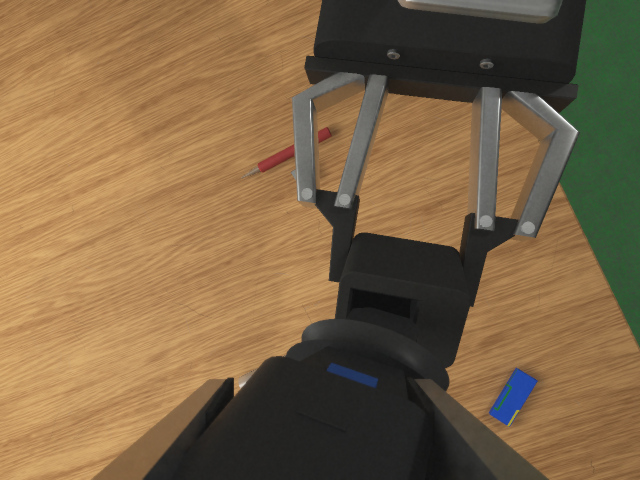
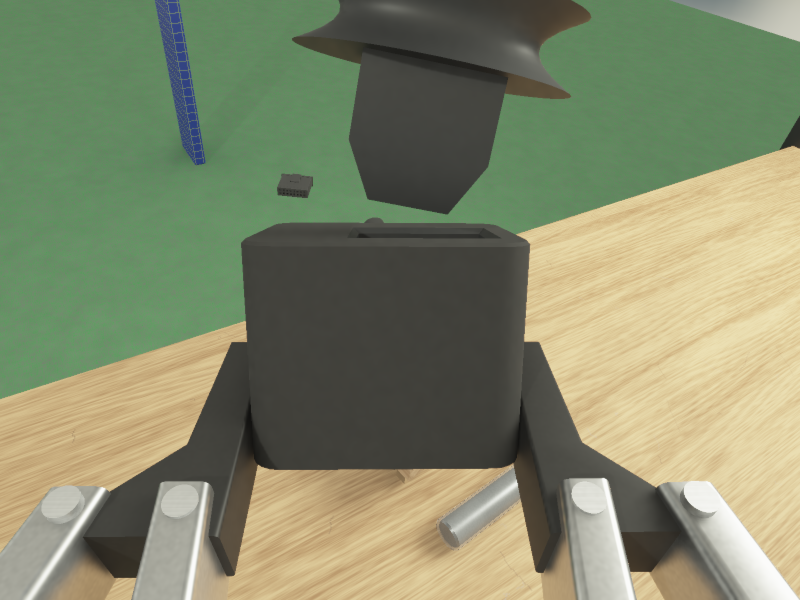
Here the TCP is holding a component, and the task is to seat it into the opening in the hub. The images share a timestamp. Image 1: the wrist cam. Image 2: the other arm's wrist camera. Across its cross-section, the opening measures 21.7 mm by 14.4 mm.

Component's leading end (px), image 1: [387, 323]
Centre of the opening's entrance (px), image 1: [381, 314]
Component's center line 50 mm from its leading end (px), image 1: [338, 431]
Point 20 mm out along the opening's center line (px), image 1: [377, 350]
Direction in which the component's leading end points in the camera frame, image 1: [0.37, -0.32, 0.87]
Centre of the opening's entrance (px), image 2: [421, 232]
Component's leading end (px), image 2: [407, 204]
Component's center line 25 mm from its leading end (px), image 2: [437, 43]
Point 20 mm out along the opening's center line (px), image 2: [423, 106]
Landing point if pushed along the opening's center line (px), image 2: [406, 232]
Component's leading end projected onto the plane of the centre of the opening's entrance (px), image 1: [388, 316]
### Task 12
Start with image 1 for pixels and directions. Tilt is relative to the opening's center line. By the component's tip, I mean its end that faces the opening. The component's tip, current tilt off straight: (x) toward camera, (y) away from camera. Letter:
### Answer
y
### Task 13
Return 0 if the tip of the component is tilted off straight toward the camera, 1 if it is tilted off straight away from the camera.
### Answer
1
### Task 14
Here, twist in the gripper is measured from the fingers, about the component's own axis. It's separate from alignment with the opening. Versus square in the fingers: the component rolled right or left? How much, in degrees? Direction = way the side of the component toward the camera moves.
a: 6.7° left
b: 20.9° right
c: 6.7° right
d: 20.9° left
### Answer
c
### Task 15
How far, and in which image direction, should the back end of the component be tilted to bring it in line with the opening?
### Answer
10.2° to the right
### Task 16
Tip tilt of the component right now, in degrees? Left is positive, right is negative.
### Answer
-10.2°
